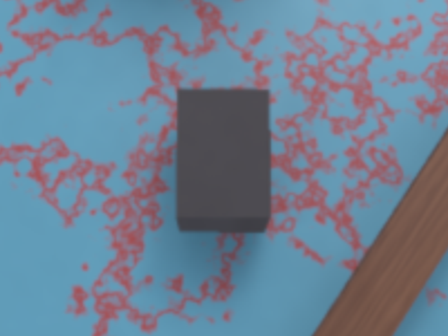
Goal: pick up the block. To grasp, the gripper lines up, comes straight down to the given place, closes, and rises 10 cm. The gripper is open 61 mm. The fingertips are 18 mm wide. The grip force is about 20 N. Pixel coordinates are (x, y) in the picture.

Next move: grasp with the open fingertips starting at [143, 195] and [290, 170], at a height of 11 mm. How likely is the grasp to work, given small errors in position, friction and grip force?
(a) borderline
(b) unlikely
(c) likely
c
